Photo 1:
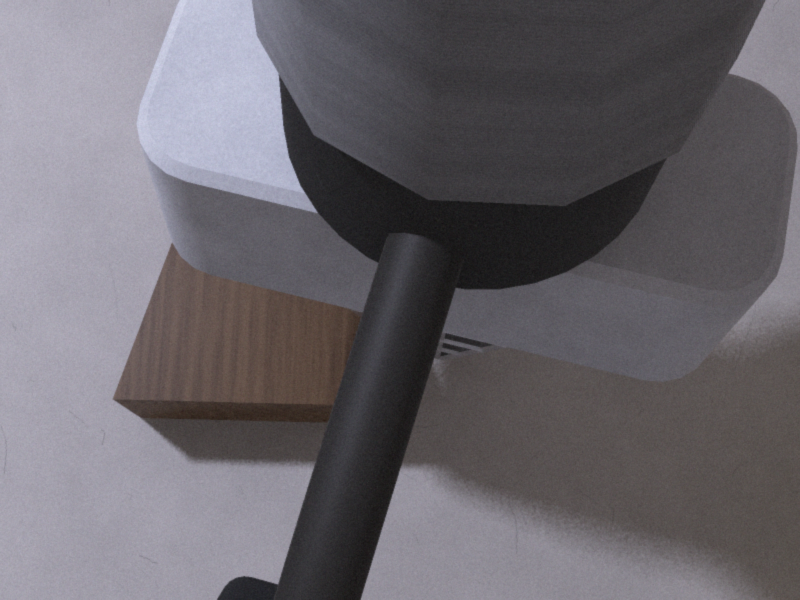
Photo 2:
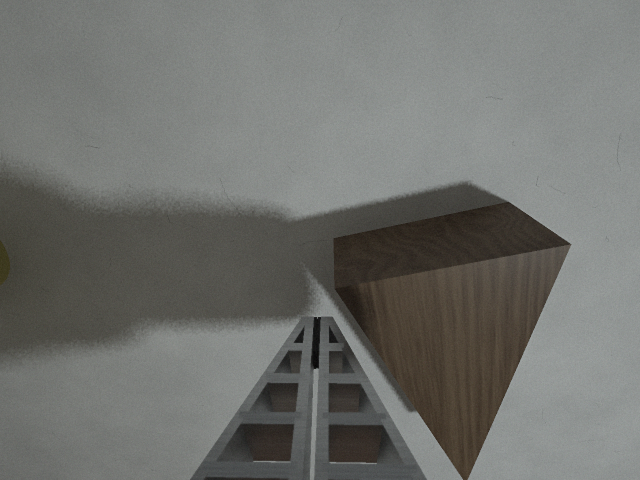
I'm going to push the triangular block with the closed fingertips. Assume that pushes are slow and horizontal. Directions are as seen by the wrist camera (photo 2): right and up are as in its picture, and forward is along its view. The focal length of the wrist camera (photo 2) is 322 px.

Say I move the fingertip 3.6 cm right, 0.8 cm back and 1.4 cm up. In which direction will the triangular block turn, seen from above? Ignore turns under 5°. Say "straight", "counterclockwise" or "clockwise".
clockwise

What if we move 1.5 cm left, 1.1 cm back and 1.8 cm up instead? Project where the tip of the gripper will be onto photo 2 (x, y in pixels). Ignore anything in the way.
[277, 285]

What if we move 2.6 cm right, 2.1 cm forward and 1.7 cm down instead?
[374, 349]

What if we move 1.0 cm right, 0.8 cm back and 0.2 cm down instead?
[343, 338]

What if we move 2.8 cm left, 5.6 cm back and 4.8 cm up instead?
[195, 178]

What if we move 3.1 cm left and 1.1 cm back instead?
[234, 333]
